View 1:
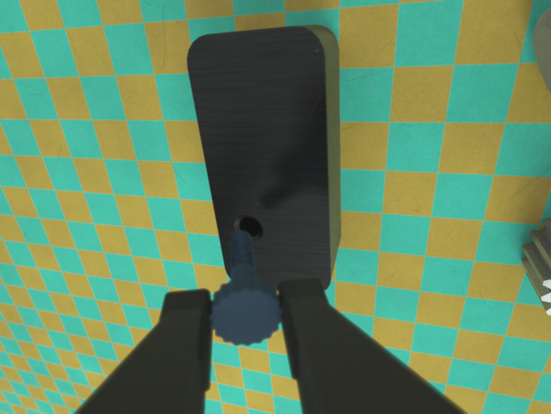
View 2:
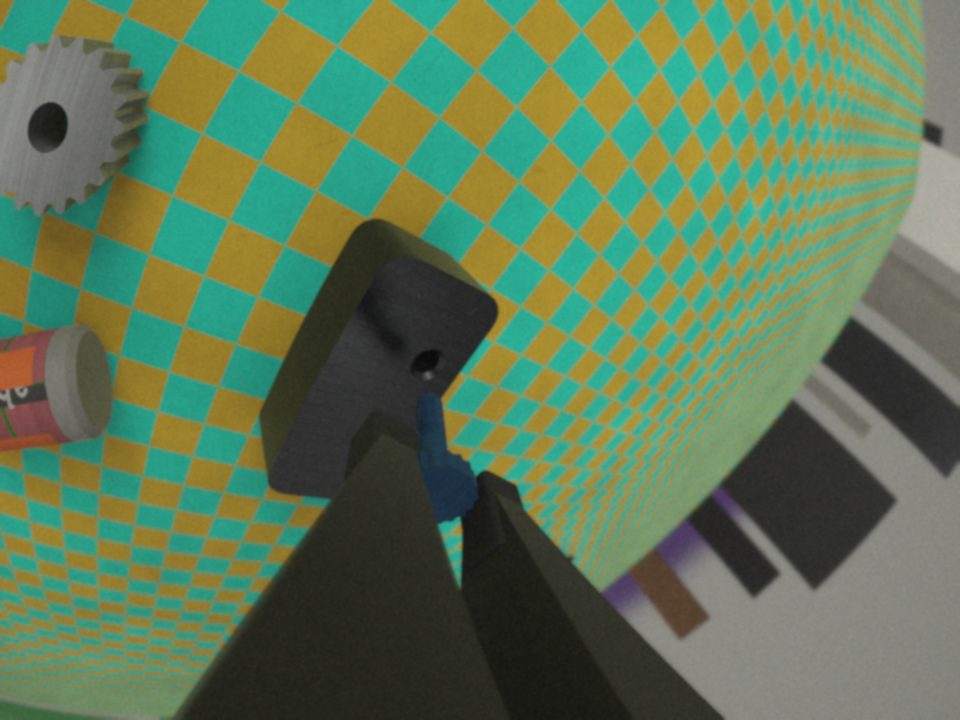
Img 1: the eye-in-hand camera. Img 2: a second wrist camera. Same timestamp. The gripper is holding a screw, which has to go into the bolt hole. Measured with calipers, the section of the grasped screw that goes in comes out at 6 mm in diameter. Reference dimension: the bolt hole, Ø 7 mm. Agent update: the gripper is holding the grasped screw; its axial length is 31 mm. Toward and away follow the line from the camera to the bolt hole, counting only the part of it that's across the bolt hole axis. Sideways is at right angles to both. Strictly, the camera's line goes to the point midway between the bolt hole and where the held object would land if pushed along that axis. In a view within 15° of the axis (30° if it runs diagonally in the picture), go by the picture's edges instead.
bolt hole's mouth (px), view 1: (248, 229)
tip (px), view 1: (241, 239)
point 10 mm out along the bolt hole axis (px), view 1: (236, 246)
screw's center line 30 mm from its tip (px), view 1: (246, 315)
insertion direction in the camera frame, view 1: [0.26, -0.45, 0.85]
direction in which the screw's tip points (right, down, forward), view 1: [-0.14, -0.43, 0.89]
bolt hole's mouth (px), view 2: (428, 364)
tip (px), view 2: (429, 403)
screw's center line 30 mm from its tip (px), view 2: (436, 492)
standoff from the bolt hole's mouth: 12 mm
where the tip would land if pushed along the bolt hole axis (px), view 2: (412, 373)
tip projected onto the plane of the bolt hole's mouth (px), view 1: (254, 219)

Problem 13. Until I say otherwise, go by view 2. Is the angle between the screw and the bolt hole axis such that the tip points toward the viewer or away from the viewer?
away

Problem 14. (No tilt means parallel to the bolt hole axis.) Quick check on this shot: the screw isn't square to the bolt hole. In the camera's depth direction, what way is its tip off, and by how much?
Away from the camera, 20°

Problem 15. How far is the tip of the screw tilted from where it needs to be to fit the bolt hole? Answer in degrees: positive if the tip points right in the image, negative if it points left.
+13°

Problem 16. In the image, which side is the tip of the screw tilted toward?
Right
